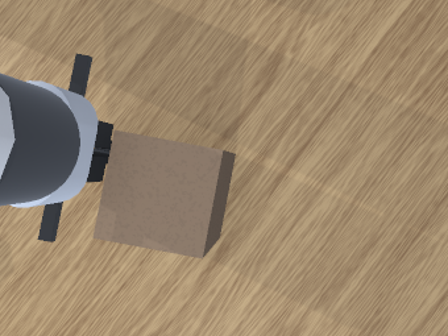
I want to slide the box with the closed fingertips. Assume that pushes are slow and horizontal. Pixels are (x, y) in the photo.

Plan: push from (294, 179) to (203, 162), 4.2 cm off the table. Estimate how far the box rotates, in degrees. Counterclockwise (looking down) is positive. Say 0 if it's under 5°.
12

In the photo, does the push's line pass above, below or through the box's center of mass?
Above it

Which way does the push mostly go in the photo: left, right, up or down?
left
